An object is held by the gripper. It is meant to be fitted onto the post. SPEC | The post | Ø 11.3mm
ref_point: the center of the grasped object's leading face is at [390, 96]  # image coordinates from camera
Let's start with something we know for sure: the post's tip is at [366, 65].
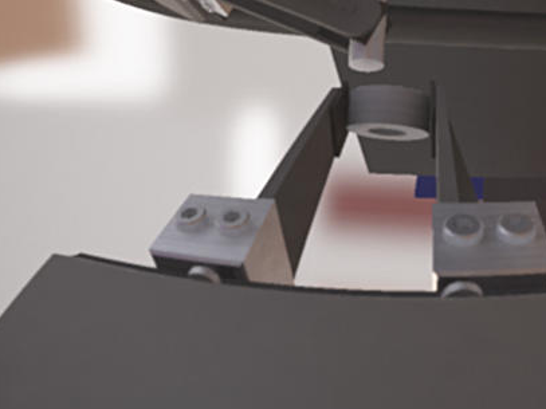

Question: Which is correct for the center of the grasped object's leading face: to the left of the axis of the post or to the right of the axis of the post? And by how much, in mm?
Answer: Right, 8.2 mm
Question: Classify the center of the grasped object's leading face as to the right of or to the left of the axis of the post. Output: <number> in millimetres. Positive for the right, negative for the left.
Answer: 8.2
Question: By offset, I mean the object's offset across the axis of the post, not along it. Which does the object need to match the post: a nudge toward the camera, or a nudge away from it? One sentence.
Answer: It needs a nudge toward the camera.
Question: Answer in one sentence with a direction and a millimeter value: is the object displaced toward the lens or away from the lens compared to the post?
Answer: It is displaced 2.2 mm away from the lens.
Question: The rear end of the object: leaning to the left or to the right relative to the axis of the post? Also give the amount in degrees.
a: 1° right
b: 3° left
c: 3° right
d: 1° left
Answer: b
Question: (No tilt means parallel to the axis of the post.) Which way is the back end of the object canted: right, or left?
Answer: It's canted left.
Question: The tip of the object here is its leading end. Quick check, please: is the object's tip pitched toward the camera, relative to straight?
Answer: Yes
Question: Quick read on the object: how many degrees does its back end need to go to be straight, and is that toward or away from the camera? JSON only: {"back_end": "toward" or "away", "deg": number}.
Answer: {"back_end": "toward", "deg": 2}
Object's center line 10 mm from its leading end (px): [387, 127]
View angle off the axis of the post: 69°
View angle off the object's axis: 75°
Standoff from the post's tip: 9.6 mm
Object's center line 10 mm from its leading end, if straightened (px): [389, 127]
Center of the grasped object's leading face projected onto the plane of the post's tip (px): [391, 68]
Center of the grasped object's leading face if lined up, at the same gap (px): [364, 93]
